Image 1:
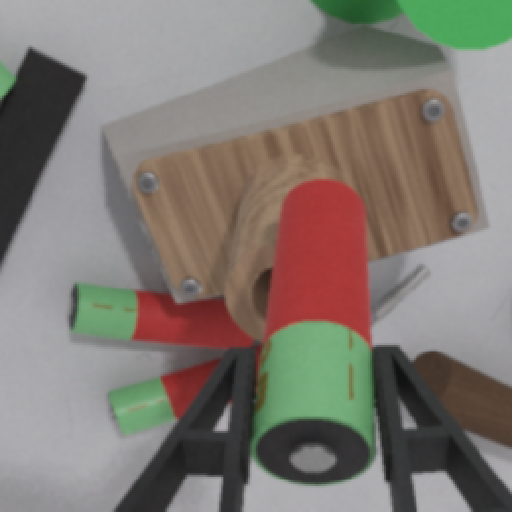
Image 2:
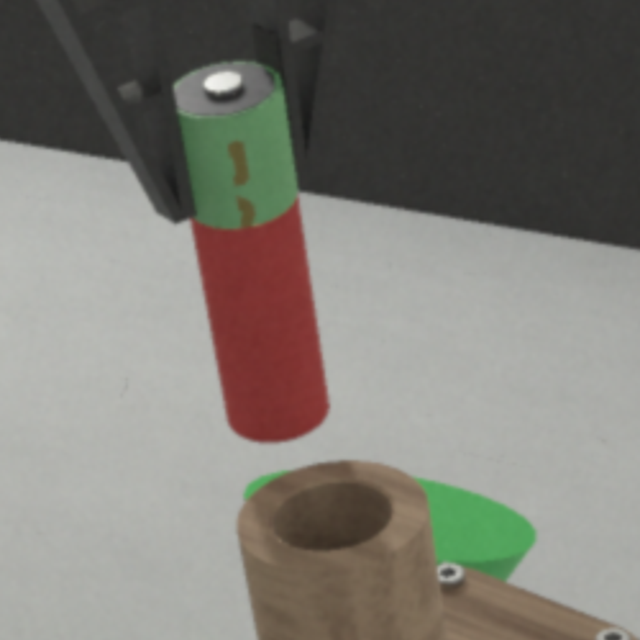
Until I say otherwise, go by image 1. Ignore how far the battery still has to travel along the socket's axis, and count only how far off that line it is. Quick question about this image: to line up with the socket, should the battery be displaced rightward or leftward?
It should be displaced leftward.
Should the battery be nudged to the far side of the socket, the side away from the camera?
Yes
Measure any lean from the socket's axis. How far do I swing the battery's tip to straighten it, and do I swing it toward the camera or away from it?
5.5°, away from the camera
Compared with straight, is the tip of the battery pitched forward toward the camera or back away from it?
The tip is pitched forward toward the camera.
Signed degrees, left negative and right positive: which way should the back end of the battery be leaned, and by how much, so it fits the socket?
+2.5°
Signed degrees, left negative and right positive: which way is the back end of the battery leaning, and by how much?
-2.5°
